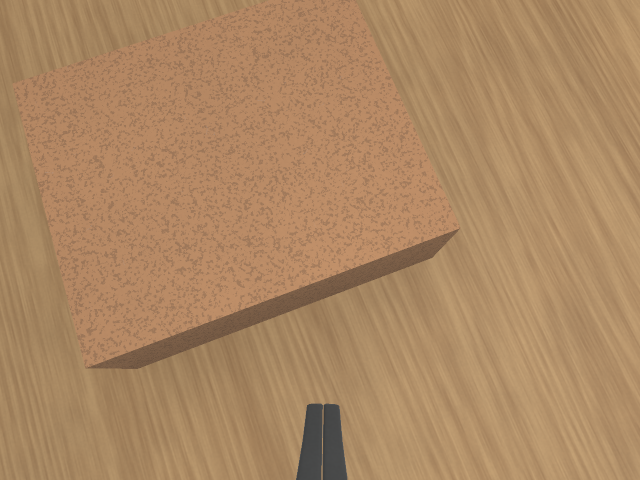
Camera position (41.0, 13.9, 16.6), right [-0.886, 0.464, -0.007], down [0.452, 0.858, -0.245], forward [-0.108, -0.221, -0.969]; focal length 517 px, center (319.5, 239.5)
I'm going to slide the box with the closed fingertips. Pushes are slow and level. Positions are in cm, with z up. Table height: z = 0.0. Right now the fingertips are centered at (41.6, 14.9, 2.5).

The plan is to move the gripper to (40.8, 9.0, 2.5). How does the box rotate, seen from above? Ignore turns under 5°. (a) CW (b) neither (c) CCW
b

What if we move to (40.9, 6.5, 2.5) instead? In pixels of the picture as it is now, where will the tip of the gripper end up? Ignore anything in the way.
(210, 141)

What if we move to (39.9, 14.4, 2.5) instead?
(368, 367)
